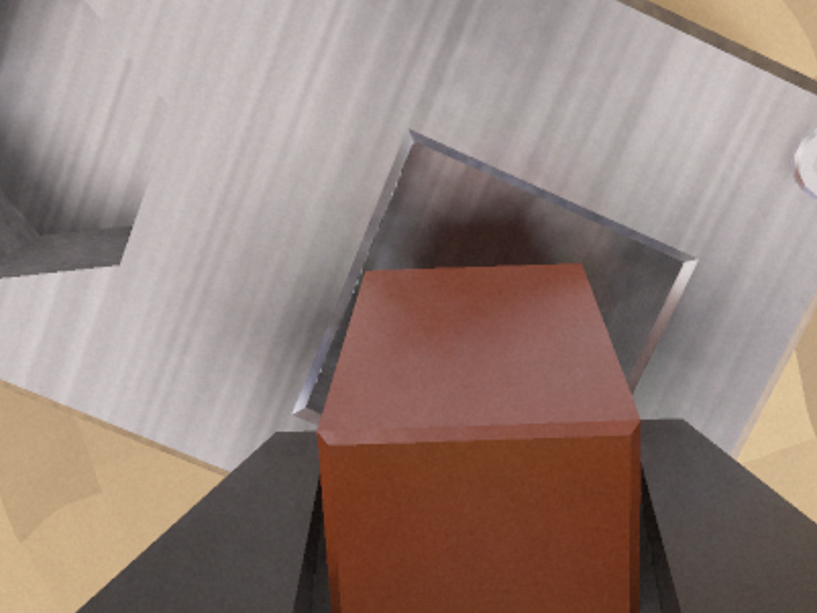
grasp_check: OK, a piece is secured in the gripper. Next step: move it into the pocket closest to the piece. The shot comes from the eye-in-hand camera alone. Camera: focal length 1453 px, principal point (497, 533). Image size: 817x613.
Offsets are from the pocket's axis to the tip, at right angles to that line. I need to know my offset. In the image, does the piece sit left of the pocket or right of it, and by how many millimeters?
Left of it, 1.3 mm

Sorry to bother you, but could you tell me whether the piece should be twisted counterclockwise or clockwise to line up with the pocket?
Clockwise

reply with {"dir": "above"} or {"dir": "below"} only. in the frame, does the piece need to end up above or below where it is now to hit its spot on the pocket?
{"dir": "above"}

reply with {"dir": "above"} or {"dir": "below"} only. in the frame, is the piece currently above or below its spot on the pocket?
{"dir": "below"}

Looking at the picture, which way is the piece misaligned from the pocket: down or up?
Down
